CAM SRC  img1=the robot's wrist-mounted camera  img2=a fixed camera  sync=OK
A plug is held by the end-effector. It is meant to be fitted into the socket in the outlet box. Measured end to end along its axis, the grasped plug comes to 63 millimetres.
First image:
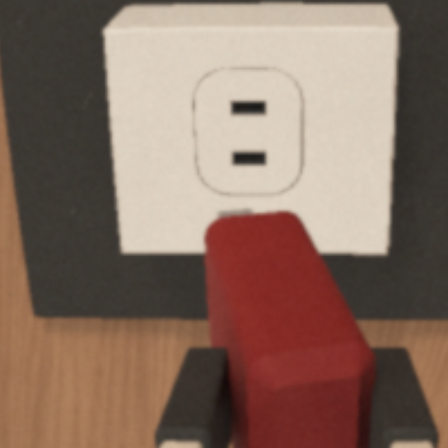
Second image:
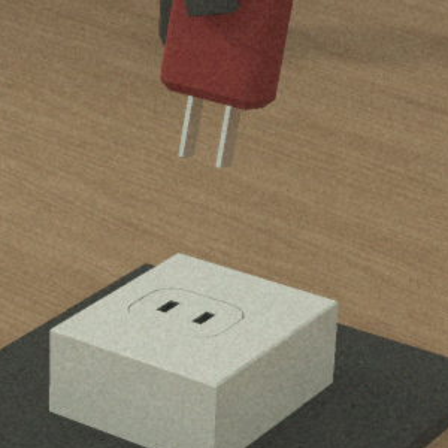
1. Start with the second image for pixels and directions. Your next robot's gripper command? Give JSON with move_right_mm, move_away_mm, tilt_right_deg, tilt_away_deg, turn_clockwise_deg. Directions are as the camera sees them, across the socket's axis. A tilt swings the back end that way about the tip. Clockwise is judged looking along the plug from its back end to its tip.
{"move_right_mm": -3.7, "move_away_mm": 2.3, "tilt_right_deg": -7, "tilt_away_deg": -11, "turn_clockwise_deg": 0}
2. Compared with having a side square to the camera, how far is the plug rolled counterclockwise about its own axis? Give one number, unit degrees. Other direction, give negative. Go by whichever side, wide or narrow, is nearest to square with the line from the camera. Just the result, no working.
-29.7
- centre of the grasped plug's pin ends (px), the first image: (235, 243)
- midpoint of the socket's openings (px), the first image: (248, 133)
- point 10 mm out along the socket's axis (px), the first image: (246, 148)
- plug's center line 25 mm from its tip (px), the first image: (260, 311)
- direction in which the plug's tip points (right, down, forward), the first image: [-0.23, -0.45, 0.87]
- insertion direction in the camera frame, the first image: [0.00, -0.45, 0.89]
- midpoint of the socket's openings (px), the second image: (185, 312)
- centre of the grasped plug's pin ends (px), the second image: (204, 162)
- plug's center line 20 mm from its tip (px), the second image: (216, 93)
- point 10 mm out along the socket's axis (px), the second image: (186, 282)
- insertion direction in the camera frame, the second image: [0.01, 0.90, 0.44]
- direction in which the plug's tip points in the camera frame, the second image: [-0.14, 0.95, 0.28]
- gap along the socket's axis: 4.95 cm
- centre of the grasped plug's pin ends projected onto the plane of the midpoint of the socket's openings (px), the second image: (198, 316)
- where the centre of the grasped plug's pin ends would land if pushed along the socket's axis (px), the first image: (249, 150)
